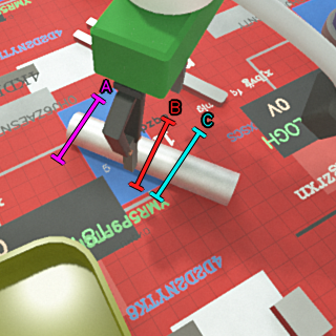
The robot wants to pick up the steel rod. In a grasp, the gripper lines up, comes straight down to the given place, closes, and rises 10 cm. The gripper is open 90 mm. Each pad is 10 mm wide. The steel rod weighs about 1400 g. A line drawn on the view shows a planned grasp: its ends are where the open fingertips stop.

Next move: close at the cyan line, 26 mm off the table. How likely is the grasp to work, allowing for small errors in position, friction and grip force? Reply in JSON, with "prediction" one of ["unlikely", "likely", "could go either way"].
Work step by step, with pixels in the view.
Open fingertips: (156, 196) and (199, 132)
Way in: clear.
The fingers overlap it by 9 mm from their tips.
They meet a corner or a slope.
That's too steep for friction to hold.
Answer: {"prediction": "unlikely"}
